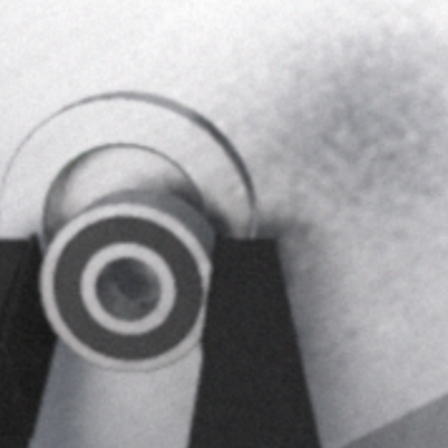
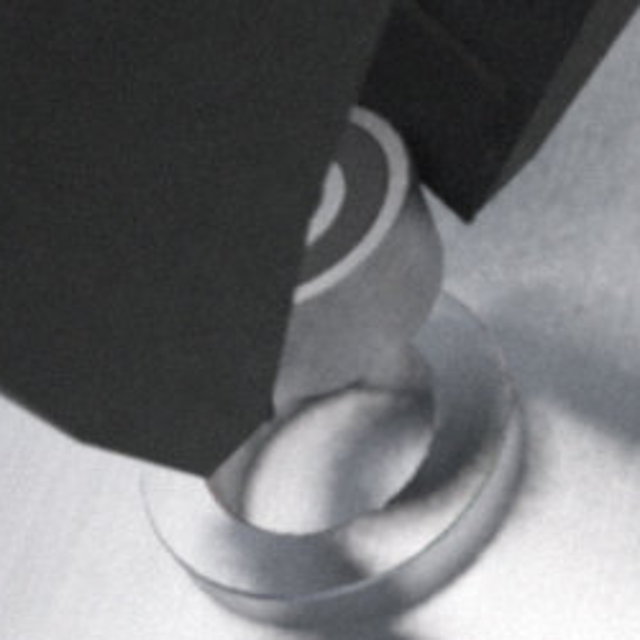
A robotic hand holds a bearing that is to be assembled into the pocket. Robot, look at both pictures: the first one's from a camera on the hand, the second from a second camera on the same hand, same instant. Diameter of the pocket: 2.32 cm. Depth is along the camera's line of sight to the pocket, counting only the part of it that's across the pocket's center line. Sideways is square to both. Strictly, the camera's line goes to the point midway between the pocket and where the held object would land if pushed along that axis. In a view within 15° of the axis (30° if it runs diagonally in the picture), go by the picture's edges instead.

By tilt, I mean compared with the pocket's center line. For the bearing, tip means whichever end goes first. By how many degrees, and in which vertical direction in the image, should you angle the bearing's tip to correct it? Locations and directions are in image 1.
2.0° up
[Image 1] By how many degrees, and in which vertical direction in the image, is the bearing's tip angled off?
2.0° down
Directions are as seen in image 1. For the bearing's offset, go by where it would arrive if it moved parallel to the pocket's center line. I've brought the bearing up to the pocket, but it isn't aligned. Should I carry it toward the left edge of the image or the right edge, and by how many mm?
The left edge, 5.1 mm
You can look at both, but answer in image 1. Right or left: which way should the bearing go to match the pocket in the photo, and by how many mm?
Left, 5.1 mm
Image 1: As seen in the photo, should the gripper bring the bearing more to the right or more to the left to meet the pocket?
It should bring it more to the left.
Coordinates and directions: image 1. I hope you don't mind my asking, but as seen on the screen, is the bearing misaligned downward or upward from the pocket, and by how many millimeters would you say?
Downward, 2.3 mm
